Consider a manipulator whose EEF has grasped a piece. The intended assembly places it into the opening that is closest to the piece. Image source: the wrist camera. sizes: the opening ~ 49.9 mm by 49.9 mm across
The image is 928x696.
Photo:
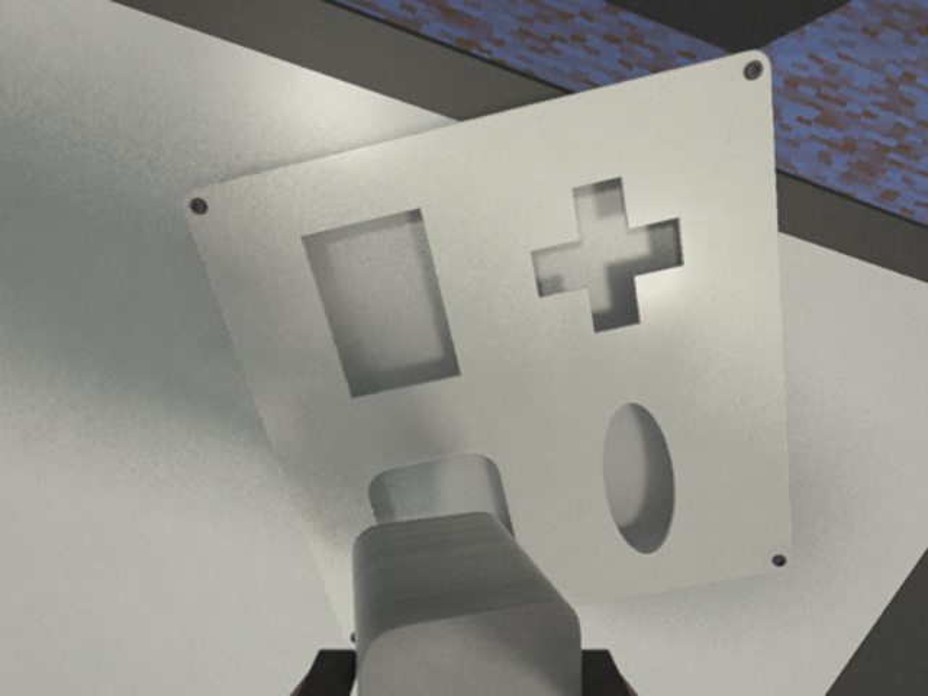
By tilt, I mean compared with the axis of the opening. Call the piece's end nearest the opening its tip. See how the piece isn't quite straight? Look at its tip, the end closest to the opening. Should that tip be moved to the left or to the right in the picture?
Right
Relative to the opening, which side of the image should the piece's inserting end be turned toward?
Right
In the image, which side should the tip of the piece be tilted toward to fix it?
Right
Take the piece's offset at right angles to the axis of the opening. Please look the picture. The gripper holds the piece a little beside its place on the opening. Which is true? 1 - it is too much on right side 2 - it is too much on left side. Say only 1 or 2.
2
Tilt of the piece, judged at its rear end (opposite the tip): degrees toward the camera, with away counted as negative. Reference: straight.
15°
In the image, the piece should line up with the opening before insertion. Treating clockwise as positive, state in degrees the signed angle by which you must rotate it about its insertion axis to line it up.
-13°
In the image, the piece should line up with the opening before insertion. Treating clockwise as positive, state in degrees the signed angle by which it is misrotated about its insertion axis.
+13°
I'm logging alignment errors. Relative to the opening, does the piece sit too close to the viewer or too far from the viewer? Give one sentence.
It sits too close to the viewer.
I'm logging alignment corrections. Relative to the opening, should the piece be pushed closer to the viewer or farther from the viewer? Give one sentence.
It should be pushed farther from the viewer.
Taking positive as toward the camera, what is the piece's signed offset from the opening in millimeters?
+6.1 mm
